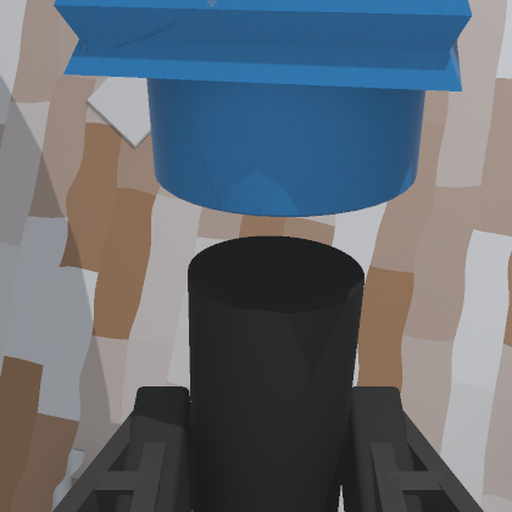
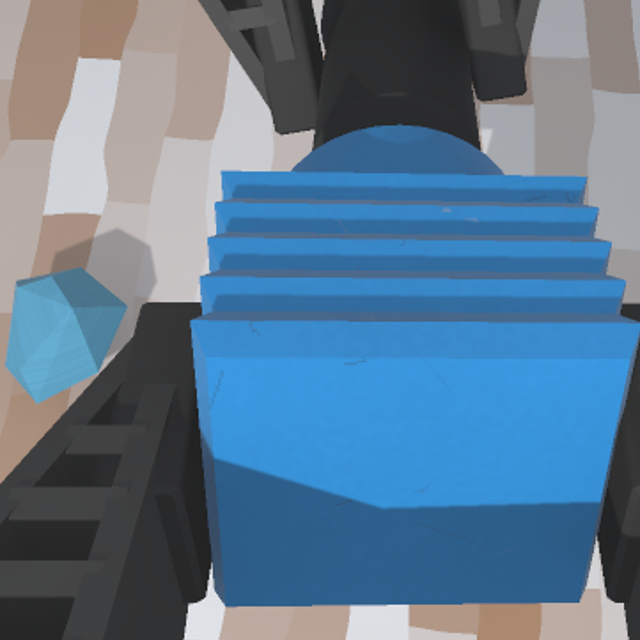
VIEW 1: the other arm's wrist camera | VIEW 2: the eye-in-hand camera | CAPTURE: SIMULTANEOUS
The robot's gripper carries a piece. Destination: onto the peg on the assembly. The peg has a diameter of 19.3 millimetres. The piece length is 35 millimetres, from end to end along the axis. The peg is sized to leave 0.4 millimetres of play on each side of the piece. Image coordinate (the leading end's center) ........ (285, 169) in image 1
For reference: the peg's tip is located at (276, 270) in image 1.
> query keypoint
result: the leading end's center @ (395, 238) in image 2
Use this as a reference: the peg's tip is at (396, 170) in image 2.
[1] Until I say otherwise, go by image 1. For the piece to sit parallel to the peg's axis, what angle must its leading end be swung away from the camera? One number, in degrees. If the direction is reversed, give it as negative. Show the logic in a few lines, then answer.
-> If it were straight, the piece would be seen about 72° from end-on
It's seen about 72° from end-on
Its rear end leans 72 - 72 = 0°
=> 0
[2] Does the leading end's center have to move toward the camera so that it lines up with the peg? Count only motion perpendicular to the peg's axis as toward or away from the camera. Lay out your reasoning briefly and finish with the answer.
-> Image 1: leading end at (285, 169), peg at (276, 270)
Image 2: leading end at (395, 238), peg at (396, 170)
Let g be the gap along the axis, d the offset away from image 1's camera, and s the offset to the right in image 1
s ≈ 0.4 mm
In image 1 it looks 10.5 mm out along the axis: 0.9 g + 0.43 d = 10.5
In image 2 it looks 7.1 mm out along the axis: 0.51 g + 0.85 d + 0.11 s = 7.1
Solving: g = 10.8 mm, d = 1.8 mm
=> yes
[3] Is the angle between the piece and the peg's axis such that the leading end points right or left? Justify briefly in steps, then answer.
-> Leading end at (285, 169)
10 mm back along its center line: (286, 69)
If it were straight, that would be at (290, 69)
The difference has a component of 3.9 px left
At about 10.31 px/mm, that's 3.9 / 10.31 = 0.4 mm
Its rear end leans asin(0.4 / 10) = 2° that way, so its leading end points right
=> right
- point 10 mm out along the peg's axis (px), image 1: (280, 182)
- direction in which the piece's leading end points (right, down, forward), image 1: [0.00, 0.86, 0.51]
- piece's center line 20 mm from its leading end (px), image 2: (403, 362)
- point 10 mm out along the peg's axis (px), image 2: (396, 219)
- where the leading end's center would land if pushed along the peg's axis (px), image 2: (395, 185)
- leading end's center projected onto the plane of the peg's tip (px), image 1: (280, 263)
